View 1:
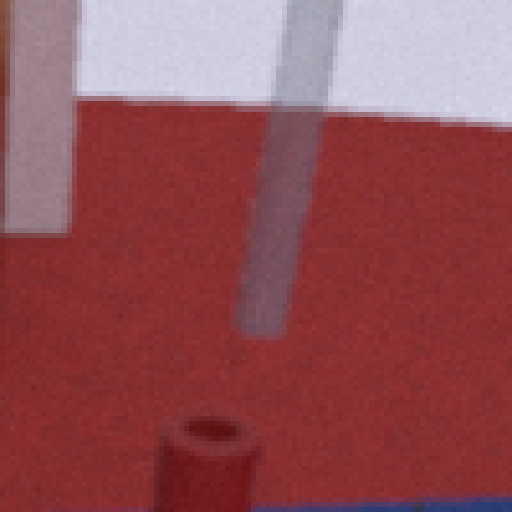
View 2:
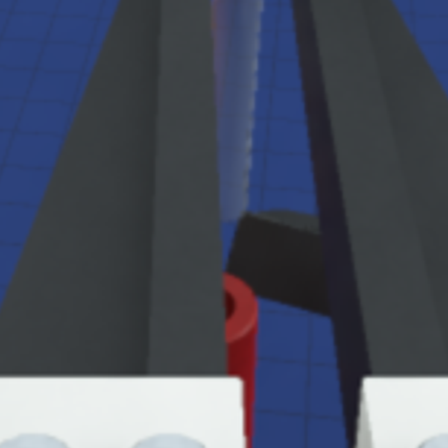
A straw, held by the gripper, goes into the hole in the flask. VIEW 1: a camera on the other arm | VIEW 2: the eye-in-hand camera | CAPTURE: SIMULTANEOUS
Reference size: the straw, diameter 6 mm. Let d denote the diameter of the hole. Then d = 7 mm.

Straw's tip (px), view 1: (258, 327)
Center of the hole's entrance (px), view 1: (211, 429)
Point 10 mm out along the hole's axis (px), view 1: (220, 356)
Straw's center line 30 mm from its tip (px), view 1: (302, 82)
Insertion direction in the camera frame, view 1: [-0.08, 0.87, 0.48]
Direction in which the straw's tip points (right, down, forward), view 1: [-0.13, 0.86, 0.50]
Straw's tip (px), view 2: (224, 206)
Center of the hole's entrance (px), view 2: (210, 304)
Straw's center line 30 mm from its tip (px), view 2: (236, 15)
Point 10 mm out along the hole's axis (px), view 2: (211, 250)
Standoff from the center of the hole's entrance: 14.3 mm
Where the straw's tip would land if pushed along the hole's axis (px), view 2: (222, 284)
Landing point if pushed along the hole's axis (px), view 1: (244, 433)
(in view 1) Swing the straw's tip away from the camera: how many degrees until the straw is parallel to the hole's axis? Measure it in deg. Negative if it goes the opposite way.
-1
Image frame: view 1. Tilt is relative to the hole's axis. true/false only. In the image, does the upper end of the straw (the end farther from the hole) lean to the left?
false
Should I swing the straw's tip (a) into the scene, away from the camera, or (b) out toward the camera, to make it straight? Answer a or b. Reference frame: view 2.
a
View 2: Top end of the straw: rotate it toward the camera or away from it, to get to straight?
Toward
